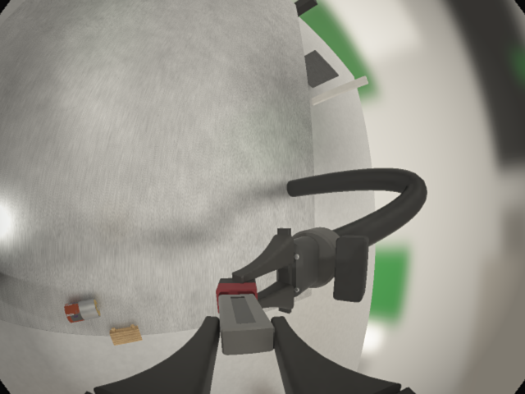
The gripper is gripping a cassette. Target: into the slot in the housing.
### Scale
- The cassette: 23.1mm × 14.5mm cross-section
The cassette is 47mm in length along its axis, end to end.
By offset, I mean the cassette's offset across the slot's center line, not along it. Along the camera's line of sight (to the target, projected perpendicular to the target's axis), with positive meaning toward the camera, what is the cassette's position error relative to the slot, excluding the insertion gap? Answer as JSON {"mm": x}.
{"mm": 2.1}
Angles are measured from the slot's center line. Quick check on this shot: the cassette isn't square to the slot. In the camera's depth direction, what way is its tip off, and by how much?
Away from the camera, 6°
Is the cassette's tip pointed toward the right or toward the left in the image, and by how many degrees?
Toward the left, 7°
